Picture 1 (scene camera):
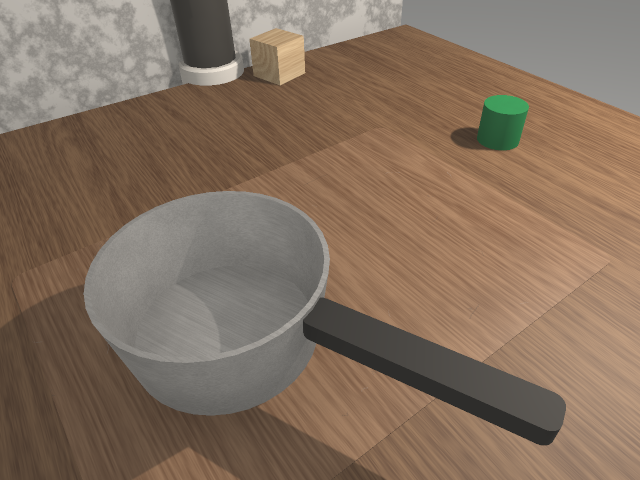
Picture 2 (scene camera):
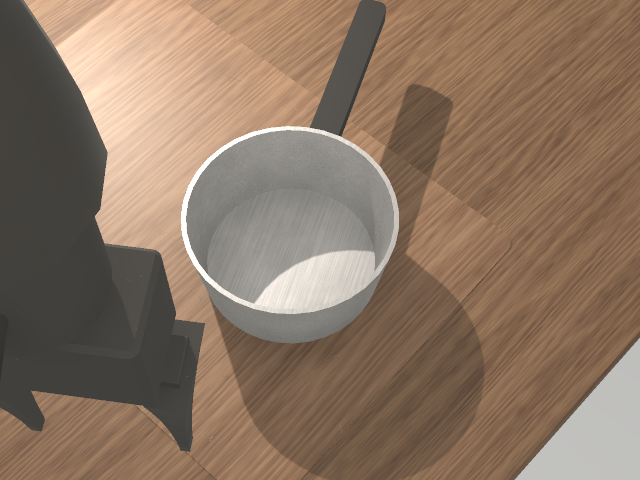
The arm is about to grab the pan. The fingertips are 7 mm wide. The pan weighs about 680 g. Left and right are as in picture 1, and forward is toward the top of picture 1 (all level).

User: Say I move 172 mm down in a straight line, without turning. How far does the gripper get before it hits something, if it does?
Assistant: All the way
